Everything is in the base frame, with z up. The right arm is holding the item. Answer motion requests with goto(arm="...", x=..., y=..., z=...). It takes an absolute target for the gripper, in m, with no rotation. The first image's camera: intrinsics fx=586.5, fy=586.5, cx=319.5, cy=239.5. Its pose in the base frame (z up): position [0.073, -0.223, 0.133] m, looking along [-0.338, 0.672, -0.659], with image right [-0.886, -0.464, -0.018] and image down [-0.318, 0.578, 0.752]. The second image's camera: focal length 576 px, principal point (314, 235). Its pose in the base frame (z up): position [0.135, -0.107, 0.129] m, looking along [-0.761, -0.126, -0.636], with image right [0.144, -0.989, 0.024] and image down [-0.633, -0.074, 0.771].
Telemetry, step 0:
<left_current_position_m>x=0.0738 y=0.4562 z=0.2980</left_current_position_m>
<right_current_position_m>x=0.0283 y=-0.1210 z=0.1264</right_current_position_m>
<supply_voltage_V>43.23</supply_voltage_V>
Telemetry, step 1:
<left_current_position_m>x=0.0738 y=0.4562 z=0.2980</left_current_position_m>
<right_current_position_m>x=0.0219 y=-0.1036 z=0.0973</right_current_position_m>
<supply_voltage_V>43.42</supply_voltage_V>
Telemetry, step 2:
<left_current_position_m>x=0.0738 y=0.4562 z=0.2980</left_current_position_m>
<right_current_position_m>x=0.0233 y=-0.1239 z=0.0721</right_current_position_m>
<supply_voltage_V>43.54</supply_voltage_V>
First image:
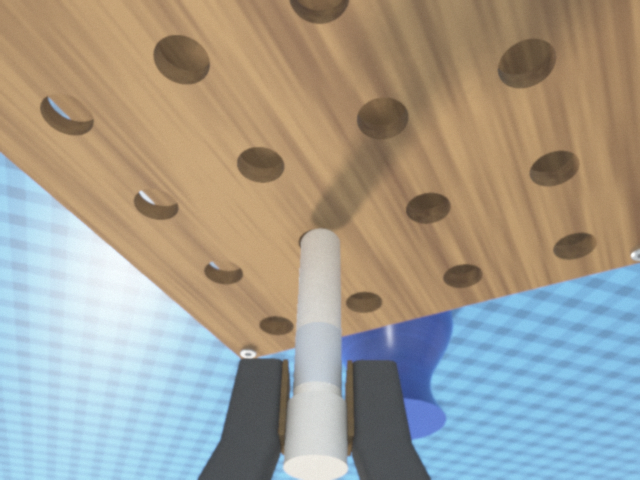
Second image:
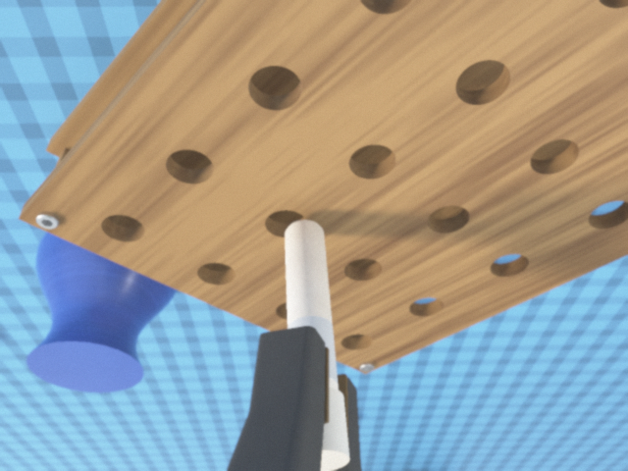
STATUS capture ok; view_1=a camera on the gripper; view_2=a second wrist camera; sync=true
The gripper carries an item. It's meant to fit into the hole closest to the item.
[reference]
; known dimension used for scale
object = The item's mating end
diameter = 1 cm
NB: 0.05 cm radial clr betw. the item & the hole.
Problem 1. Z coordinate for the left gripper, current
0.2980
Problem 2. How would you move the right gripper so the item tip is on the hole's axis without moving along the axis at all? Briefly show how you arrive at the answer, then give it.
Now at x=0.0233 y=-0.1239 z=0.0721
Move by x=-0.0018 y=0.0045 z=0.0000
x: 0.0233 - 0.0018 = 0.0215
y: -0.1239 + 0.0045 = -0.1194
z: 0.0721 + 0.0000 = 0.0721
So: goto(arm="right", x=0.0215, y=-0.1194, z=0.0721)
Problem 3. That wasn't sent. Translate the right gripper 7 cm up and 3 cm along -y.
goto(arm="right", x=0.0233, y=-0.1539, z=0.1421)
